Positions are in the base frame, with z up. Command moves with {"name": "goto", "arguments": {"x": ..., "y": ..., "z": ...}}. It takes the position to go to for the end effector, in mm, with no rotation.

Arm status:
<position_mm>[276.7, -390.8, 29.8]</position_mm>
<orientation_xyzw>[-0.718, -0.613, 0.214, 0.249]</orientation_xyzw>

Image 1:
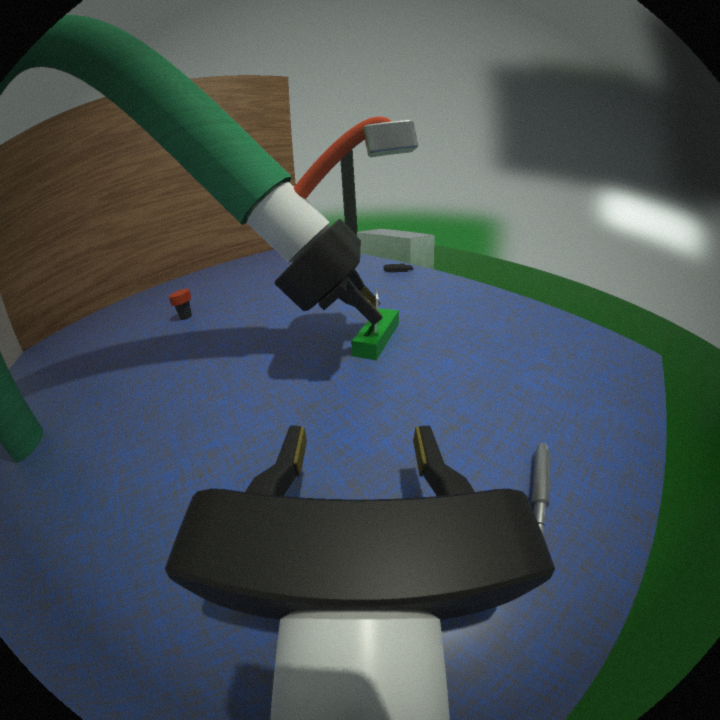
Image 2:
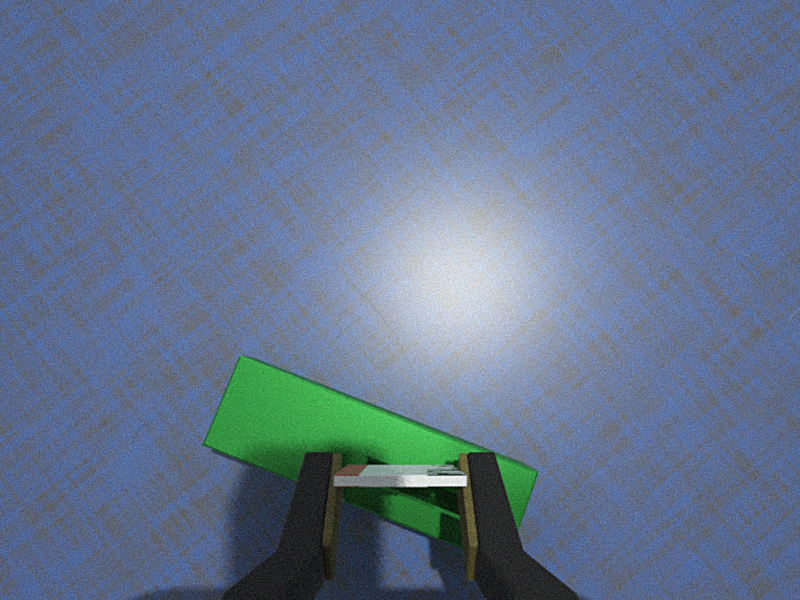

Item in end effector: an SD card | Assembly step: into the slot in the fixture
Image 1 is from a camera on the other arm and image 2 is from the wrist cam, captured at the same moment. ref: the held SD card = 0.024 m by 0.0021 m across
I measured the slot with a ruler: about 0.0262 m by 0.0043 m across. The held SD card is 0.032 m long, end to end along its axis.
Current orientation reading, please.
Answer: [-0.718, -0.613, 0.214, 0.249]
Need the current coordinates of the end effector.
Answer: [276.7, -390.8, 29.8]
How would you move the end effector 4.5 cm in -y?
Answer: {"name": "goto", "arguments": {"x": 276.7, "y": -435.8, "z": 29.8}}
